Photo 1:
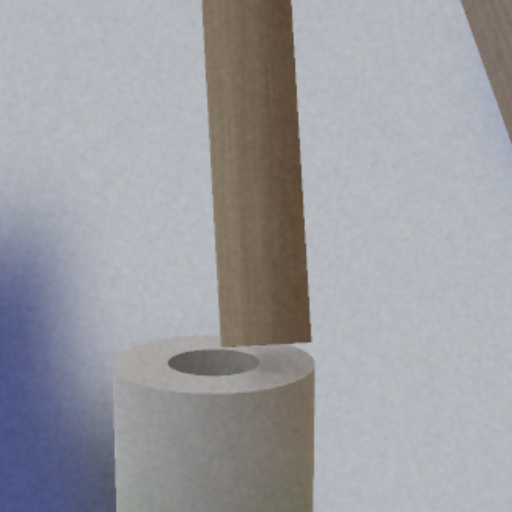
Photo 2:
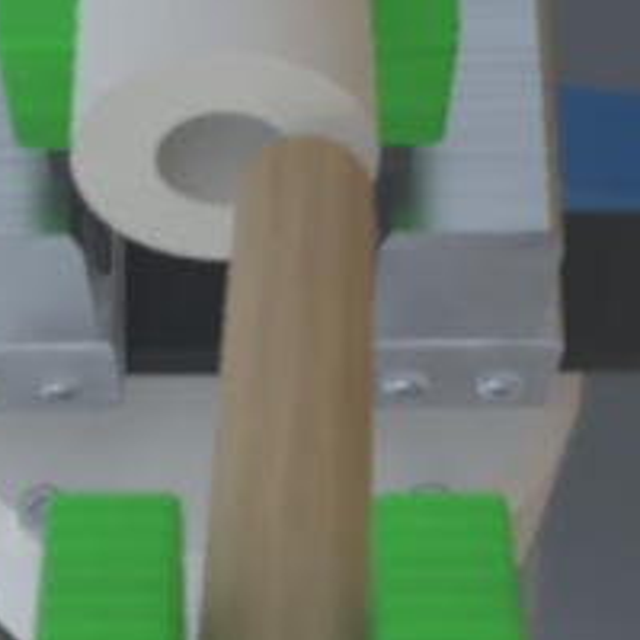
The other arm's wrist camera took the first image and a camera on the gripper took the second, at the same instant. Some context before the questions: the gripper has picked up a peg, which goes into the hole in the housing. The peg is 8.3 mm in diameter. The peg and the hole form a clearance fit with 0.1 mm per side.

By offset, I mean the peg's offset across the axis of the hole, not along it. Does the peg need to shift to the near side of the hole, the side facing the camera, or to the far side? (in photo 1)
far

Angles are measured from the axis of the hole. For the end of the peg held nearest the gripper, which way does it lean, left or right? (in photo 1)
left

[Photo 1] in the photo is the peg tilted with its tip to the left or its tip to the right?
right

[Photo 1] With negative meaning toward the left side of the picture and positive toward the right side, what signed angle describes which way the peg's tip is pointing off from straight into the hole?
+3°

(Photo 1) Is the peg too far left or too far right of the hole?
right

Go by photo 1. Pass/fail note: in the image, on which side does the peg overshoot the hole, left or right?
Right

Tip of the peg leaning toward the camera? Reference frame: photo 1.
Yes

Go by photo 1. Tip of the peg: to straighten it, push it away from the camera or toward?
Away

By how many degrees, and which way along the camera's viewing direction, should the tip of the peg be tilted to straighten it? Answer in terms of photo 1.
16° away from the camera
